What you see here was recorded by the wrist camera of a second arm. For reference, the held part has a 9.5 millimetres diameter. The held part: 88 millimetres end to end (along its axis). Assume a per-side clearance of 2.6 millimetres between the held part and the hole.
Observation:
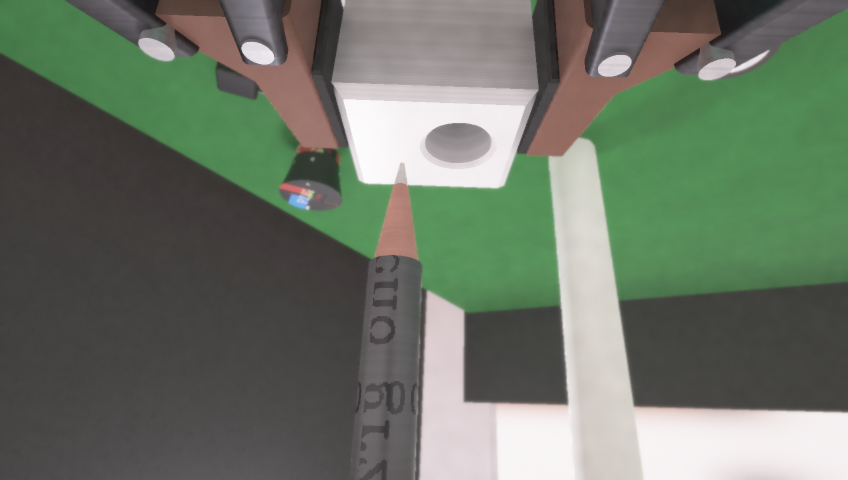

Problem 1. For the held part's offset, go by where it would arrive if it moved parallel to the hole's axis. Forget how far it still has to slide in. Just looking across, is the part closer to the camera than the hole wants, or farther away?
closer
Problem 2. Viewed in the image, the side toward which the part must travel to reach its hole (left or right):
Right
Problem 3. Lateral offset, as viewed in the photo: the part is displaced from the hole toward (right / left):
Left
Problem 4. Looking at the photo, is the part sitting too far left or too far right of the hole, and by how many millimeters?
Too far left, 11.6 mm
